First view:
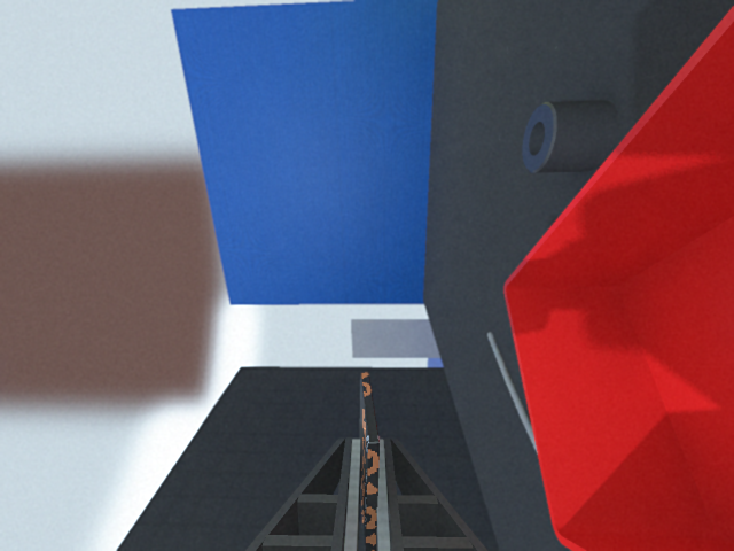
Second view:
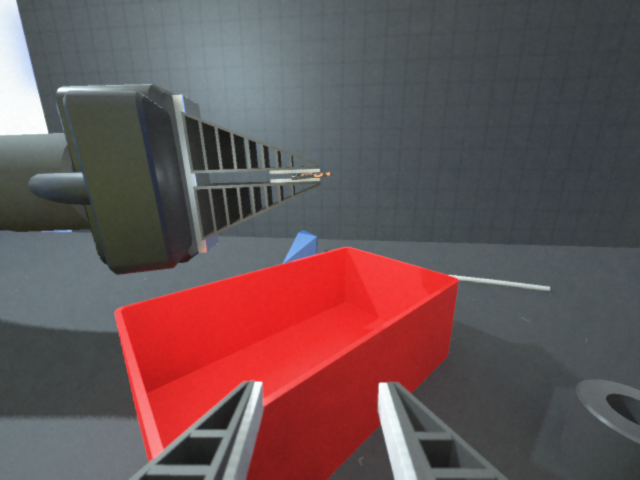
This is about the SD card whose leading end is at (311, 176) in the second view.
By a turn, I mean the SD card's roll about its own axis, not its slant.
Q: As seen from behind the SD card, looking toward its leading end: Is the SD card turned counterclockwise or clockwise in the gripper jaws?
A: clockwise

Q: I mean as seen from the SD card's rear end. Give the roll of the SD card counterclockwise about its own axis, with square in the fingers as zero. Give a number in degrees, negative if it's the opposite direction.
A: -5

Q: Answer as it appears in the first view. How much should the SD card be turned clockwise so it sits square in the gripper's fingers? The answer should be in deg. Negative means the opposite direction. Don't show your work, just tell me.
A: 5
